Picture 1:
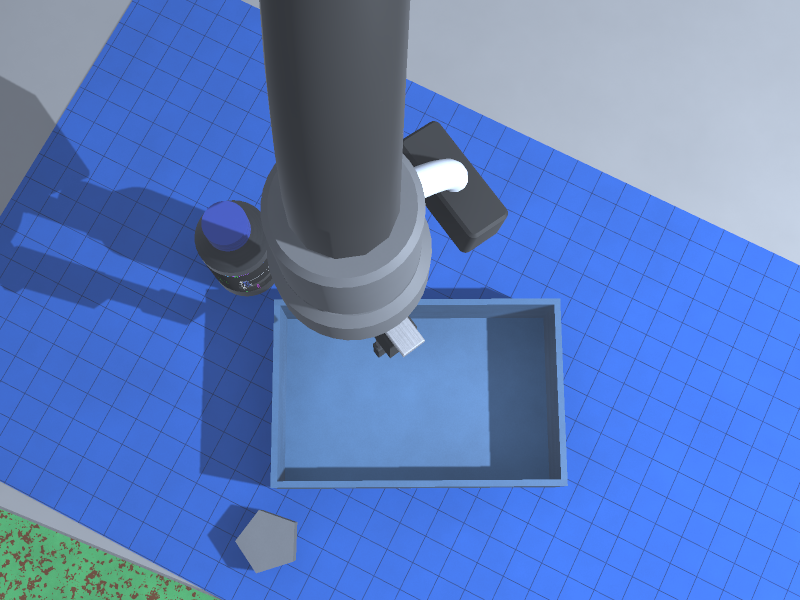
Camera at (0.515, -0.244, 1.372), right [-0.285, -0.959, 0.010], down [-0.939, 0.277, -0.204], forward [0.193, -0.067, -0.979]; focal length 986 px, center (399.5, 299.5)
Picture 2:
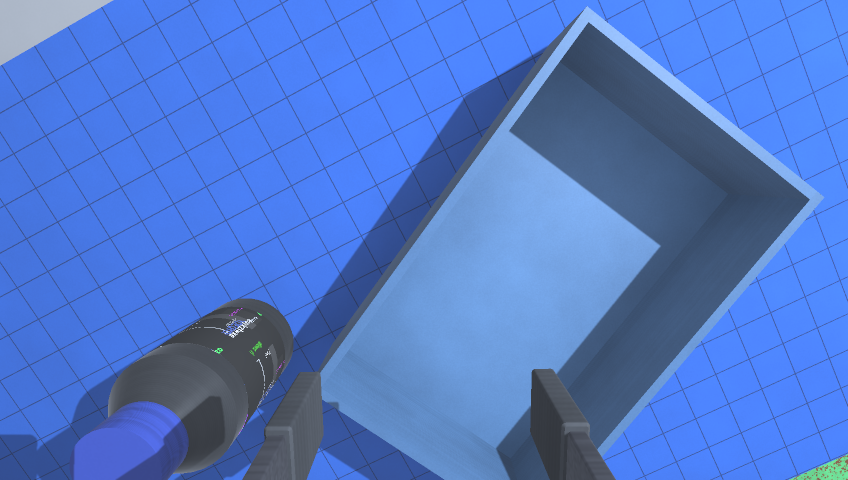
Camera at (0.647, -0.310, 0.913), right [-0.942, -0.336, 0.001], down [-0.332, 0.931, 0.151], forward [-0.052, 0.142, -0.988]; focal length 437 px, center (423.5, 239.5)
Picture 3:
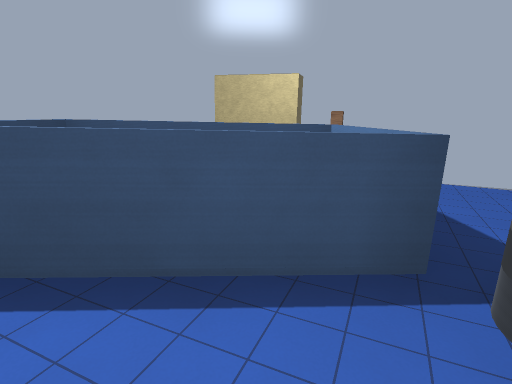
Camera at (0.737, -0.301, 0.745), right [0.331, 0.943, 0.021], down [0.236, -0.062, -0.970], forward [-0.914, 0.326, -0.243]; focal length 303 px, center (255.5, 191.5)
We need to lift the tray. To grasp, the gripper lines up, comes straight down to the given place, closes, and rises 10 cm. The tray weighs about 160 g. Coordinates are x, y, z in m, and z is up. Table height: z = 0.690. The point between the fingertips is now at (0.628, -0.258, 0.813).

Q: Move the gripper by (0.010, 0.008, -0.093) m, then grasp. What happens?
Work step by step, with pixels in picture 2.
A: Open fingertips: (343, 306) and (455, 305)
Their height above the table: 0.030 m
Way in: clear.
The fingers overlap it by 0.020 m from their tips.
Width at the pads: 0.015 m
Once gripped, the pads press on it head-on.
Weight: about 160 g
Center of mass: (536, 277), 0.081 m horizontally from the middle of where it's gripped
The pads can hold that.
Answer: It's held firmly, and lifts cleanly.
